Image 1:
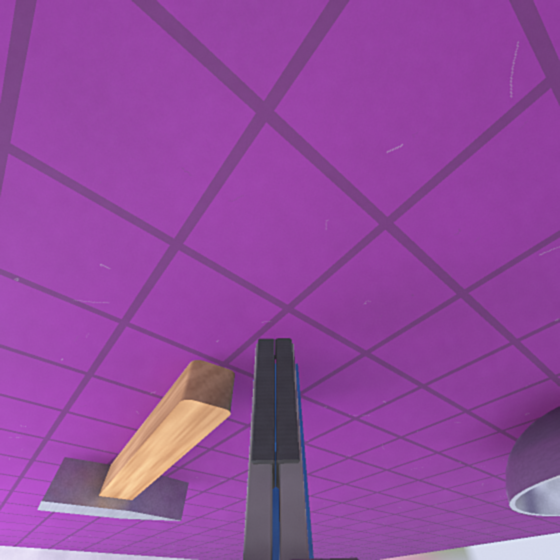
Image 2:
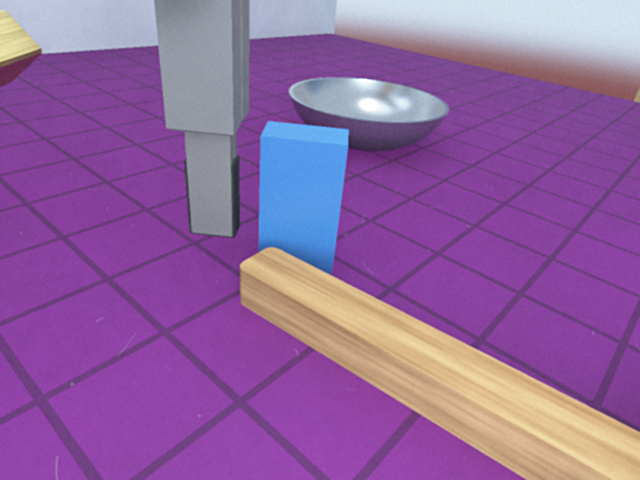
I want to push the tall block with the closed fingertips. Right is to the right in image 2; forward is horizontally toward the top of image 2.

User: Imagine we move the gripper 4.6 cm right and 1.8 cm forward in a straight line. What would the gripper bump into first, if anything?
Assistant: The tall block
